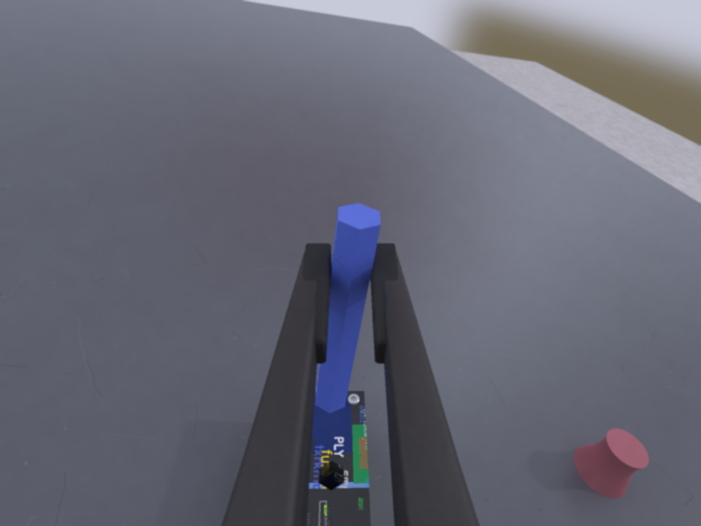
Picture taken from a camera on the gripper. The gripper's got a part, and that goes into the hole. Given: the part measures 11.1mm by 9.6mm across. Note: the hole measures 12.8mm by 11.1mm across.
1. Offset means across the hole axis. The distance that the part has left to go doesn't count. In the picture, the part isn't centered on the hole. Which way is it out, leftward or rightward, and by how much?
Rightward, 1.1 mm
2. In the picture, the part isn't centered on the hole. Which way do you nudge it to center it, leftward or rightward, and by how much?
Leftward, 1.1 mm
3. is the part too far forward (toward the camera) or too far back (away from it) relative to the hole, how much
too far forward, 5.4 mm
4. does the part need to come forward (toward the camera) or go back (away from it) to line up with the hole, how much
back, 5.4 mm
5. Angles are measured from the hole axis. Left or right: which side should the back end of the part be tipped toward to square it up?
Left
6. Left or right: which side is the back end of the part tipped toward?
Right
